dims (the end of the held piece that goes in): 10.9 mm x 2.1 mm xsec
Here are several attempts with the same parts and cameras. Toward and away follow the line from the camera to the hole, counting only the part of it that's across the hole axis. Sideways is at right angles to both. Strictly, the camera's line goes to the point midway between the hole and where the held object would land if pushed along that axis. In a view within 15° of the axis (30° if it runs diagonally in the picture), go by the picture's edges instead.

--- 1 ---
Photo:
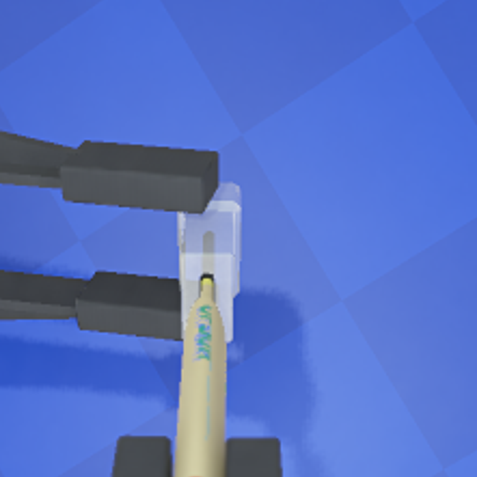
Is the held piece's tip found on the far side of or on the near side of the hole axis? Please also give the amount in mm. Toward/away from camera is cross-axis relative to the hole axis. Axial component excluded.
0.0 mm

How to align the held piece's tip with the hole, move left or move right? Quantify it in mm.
0.0 mm
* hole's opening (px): (207, 300)
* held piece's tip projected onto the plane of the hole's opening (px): (207, 300)

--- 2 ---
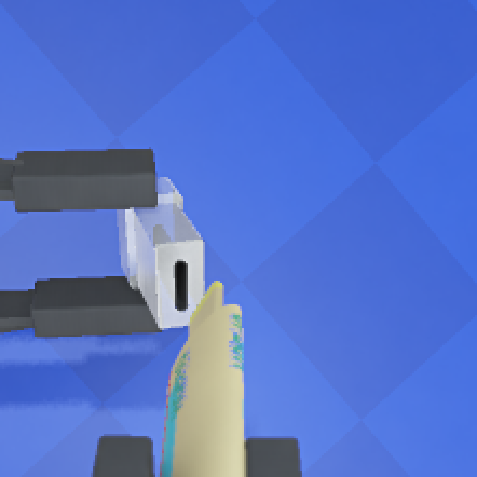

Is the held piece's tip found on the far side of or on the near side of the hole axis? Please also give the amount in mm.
1.5 mm to the near side

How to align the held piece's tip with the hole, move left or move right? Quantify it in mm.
2.8 mm left
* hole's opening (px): (181, 286)
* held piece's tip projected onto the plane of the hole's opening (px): (189, 273)

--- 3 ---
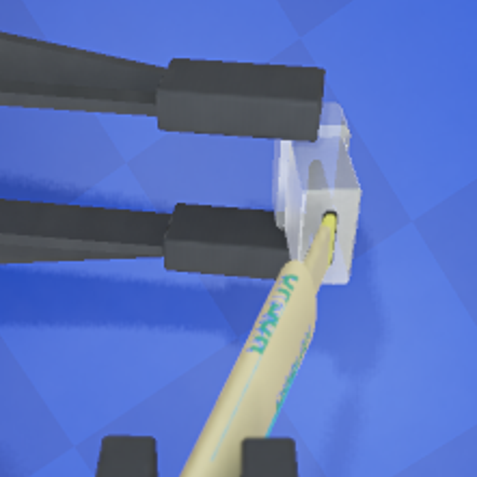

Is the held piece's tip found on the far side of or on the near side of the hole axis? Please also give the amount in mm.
1.4 mm to the near side

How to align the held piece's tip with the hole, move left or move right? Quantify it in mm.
0.5 mm left
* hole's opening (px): (327, 240)
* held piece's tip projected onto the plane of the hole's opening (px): (328, 232)

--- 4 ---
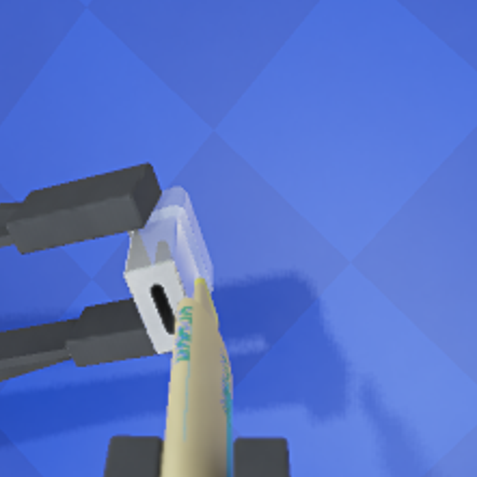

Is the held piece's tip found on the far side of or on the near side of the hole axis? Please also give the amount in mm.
3.3 mm to the near side

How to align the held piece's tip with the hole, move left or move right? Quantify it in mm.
8.1 mm left
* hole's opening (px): (164, 309)
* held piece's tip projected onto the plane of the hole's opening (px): (206, 298)

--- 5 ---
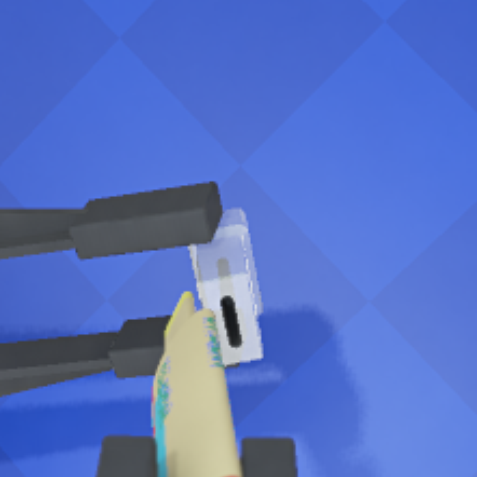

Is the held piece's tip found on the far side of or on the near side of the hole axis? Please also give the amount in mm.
2.8 mm to the near side

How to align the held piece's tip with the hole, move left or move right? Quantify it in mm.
10.4 mm right
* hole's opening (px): (231, 322)
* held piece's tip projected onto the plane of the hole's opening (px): (178, 312)

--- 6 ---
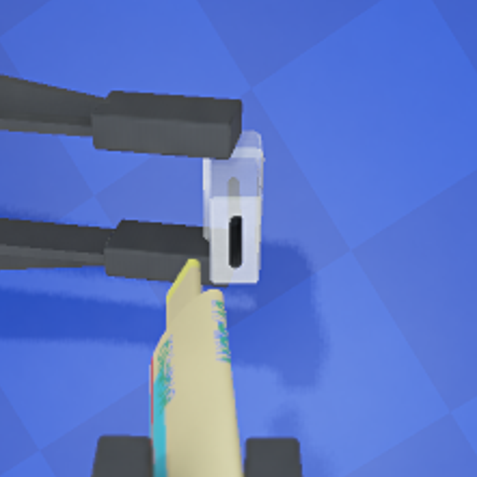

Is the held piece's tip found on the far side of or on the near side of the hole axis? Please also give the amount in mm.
0.5 mm to the near side

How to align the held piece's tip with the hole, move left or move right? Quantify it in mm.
10.8 mm right
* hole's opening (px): (235, 242)
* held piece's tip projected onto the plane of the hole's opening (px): (183, 240)

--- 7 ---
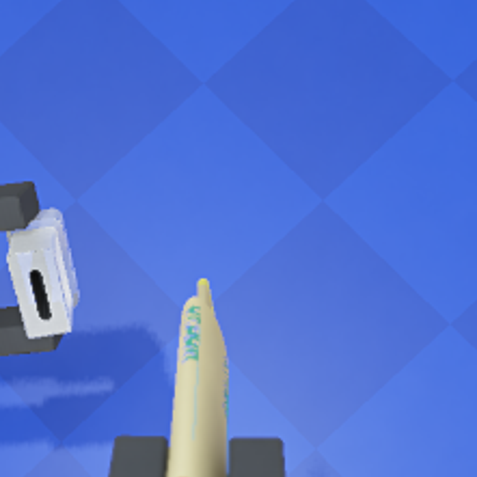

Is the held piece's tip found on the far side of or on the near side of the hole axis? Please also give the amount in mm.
2.8 mm to the near side

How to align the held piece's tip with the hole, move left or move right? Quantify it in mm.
34.1 mm left
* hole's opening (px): (40, 295)
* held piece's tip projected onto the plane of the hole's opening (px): (191, 263)

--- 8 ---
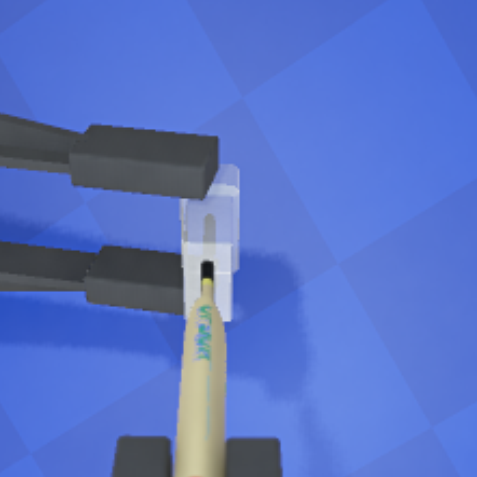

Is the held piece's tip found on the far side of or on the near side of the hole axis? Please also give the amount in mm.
4.6 mm to the near side

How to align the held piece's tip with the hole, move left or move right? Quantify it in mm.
0.1 mm left
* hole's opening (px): (207, 284)
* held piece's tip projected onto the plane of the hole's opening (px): (208, 265)
